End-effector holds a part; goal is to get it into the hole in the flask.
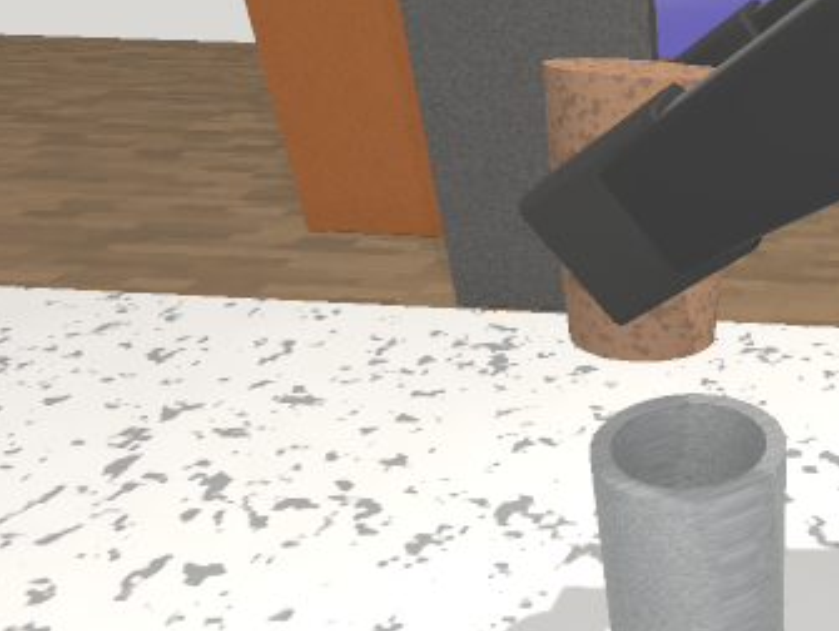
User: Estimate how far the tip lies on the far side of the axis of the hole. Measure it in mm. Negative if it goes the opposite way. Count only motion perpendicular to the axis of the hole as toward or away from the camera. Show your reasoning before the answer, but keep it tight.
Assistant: Tip at (642, 334), hole at (688, 442)
Gap along the axis ≈ 19.7 mm
Pushed straight in, it lands at (650, 436)
Its miss has a component of 8.9 px further from the camera
Scale that way ≈ 3.16 px/mm
Offset = 8.9 / 3.16 = 2.8 mm
Final answer: 2.8
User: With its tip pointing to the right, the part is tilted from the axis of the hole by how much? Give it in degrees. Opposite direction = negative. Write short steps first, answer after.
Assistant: Tip at (642, 334)
30 mm back along its center line: (643, 144)
If it were straight, that would be at (628, 149)
The difference has a component of 14.6 px to the right
At about 6.9 px/mm, that's 14.6 / 6.9 = 2.1 mm
Its upper end leans asin(2.1 / 30) = 4° that way, so its tip points to the left
Final answer: -4
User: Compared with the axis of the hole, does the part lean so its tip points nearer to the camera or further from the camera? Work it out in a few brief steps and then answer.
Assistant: Tip at (642, 334)
30 mm back along its center line: (643, 144)
If it were straight, that would be at (628, 149)
The difference has a component of 5.8 px further from the camera
At about 1.86 px/mm, that's 5.8 / 1.86 = 3.1 mm
Its upper end leans asin(3.1 / 30) = 6° that way, so its tip points nearer to the camera
Final answer: Nearer
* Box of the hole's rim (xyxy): [610, 403, 766, 489]
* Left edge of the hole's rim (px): (610, 448)
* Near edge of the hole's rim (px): (693, 488)
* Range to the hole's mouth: 15.6 cm
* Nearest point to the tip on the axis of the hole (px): (683, 340)
